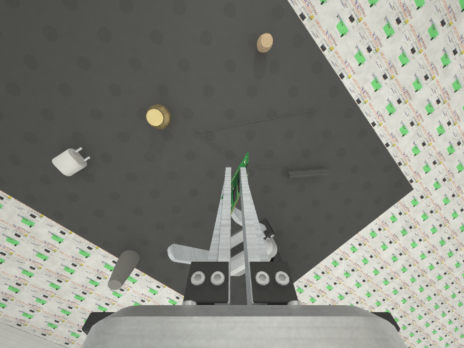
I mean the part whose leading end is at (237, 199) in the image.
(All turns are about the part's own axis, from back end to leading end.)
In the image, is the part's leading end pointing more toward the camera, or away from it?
away
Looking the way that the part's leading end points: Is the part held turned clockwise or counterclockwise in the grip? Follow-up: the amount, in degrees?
clockwise, 19°
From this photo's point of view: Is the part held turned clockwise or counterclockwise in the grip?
clockwise
